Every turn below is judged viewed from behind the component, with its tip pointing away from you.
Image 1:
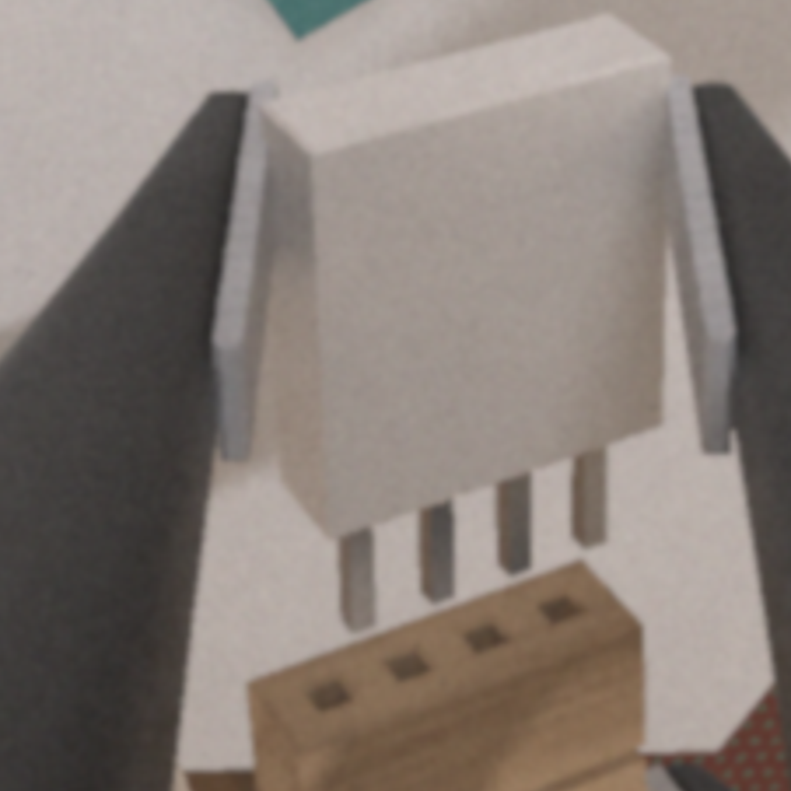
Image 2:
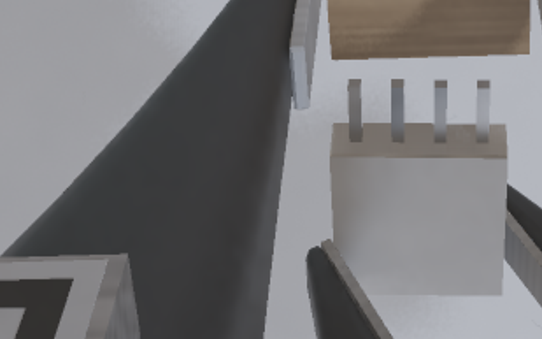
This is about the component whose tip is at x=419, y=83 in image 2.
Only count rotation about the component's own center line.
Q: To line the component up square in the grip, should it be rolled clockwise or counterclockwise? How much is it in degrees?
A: 29° clockwise
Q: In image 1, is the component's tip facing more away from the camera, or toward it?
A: away
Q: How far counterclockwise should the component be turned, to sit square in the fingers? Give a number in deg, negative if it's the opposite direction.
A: -29
